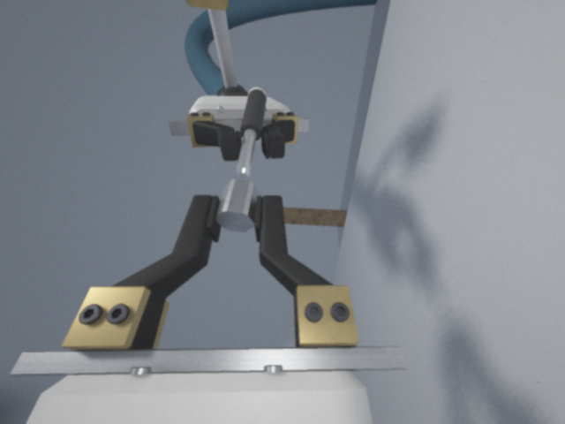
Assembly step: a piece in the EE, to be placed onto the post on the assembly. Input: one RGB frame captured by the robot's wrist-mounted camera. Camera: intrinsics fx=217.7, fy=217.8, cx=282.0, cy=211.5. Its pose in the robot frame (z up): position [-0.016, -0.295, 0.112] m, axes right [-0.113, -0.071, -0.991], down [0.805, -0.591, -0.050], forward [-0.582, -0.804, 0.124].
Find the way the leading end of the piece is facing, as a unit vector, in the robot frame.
[-1.00, 0.00, 0.05]
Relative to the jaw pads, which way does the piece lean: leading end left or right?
Right
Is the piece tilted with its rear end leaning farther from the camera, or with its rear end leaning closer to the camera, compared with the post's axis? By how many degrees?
1 degree farther
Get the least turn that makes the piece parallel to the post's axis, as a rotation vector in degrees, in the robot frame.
[0, 2, 0]
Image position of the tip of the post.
(242, 175)
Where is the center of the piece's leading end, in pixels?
(242, 190)
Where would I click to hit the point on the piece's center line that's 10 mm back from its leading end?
(238, 206)
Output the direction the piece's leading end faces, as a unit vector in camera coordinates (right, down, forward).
[0.07, -0.81, 0.59]
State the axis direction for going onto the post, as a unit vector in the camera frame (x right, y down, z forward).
[0.03, -0.81, 0.59]
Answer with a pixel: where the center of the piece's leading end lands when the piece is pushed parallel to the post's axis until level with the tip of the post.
(245, 175)
